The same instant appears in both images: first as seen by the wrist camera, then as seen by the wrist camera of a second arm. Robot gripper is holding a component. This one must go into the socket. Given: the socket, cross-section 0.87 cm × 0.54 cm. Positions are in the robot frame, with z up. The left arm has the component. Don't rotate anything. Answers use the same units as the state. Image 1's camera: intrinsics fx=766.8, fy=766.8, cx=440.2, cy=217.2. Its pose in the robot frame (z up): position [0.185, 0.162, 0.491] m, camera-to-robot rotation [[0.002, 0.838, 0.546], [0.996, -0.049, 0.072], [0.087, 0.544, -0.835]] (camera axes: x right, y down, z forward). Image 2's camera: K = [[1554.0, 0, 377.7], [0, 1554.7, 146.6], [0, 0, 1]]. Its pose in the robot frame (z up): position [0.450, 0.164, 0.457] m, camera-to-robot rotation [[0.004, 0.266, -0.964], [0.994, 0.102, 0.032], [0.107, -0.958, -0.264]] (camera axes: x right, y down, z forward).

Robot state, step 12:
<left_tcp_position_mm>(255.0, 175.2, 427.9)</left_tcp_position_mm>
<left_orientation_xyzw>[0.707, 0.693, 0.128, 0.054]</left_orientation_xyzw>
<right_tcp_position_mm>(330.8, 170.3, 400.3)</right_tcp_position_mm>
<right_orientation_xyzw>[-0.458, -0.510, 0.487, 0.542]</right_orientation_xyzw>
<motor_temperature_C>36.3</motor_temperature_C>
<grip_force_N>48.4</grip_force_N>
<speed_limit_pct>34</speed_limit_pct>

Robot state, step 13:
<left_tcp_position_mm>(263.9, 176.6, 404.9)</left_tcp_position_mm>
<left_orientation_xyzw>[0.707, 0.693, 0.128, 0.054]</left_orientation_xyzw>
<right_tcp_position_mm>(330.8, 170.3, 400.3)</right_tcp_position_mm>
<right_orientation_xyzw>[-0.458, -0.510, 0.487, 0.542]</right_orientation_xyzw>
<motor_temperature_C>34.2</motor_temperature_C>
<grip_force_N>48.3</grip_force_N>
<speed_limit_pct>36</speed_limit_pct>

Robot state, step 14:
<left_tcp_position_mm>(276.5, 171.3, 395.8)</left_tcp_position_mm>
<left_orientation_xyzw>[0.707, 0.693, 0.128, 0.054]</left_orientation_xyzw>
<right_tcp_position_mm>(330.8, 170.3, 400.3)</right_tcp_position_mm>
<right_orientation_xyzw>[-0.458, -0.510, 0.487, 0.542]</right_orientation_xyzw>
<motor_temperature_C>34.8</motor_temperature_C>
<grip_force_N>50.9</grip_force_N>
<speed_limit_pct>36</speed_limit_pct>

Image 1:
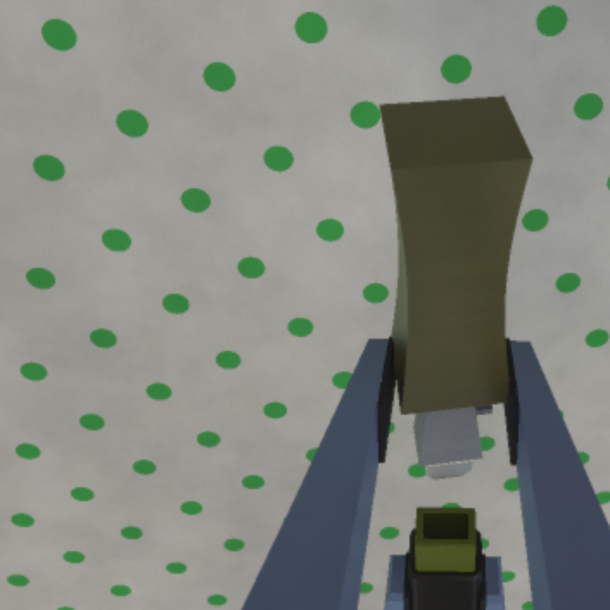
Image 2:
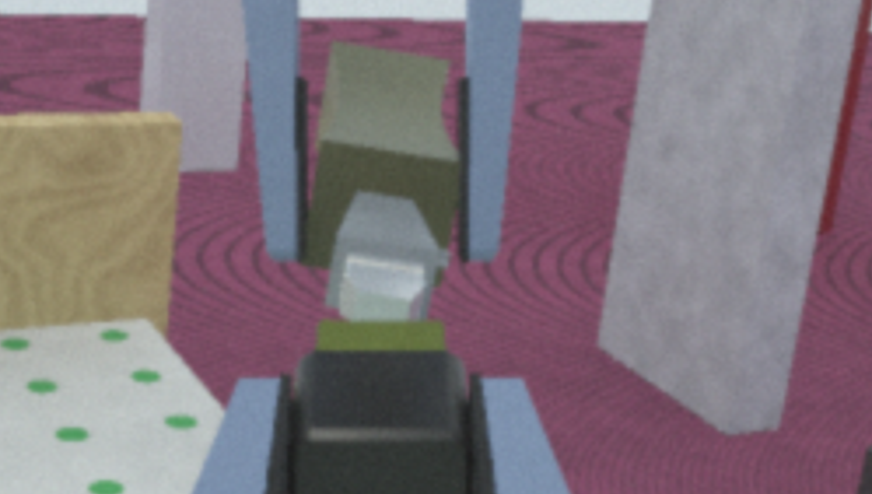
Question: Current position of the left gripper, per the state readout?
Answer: (276.5, 171.3, 395.8)
